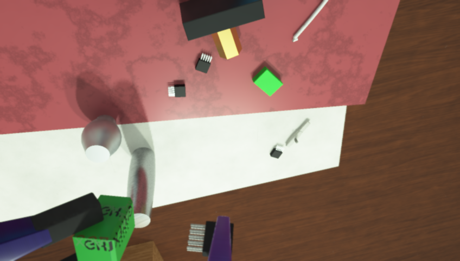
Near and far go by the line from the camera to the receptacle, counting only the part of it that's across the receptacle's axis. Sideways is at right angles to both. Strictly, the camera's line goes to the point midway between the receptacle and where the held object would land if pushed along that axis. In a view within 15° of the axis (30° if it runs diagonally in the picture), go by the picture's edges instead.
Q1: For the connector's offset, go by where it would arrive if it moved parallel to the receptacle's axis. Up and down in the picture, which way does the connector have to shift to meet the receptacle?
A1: Down
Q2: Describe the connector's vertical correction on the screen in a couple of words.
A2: Move it down
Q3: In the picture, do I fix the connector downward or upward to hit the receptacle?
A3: Fix it downward in the picture.
